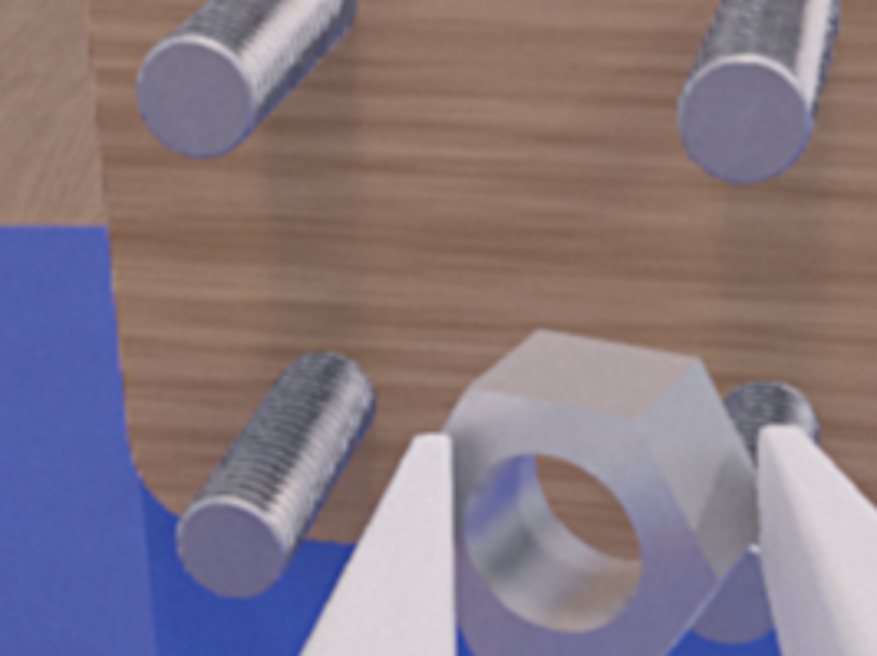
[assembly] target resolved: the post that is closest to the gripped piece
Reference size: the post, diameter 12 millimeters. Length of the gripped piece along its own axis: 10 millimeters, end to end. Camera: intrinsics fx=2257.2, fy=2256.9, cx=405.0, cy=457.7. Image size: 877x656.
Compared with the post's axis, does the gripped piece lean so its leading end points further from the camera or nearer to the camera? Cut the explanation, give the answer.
nearer

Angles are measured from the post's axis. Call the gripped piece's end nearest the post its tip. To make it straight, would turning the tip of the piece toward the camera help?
No

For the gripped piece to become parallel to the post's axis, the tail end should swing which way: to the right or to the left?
right

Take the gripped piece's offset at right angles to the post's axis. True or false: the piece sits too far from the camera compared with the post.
True

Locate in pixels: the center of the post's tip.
(743, 121)

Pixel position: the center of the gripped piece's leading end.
(618, 476)

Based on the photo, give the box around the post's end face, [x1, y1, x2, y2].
[677, 56, 810, 184]

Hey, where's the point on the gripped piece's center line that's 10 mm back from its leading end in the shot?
(552, 542)

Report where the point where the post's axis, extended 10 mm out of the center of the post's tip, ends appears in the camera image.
(730, 158)

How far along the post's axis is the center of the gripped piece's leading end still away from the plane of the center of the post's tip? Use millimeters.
58 mm

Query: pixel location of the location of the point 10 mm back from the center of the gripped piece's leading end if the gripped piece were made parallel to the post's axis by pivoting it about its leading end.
(593, 548)

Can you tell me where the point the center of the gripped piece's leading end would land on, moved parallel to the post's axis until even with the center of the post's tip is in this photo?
(719, 183)
